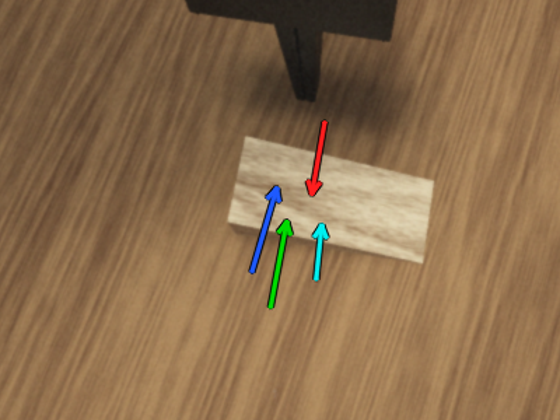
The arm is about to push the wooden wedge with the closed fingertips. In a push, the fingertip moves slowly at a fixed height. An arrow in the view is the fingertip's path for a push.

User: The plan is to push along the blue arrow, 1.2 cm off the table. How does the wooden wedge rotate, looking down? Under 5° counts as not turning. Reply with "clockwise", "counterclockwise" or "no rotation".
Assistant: clockwise

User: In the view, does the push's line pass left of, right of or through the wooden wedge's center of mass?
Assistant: Left of it
